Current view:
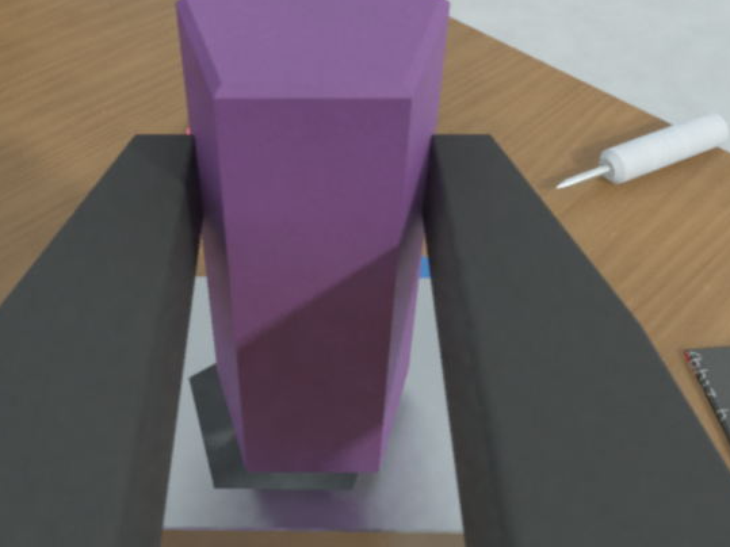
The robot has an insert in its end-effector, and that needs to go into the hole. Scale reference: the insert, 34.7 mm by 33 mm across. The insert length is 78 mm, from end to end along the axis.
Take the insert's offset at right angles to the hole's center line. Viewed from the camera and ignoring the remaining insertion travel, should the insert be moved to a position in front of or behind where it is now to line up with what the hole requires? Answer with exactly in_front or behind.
behind

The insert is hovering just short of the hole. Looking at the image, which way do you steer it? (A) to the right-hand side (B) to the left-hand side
B

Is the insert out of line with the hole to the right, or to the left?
right
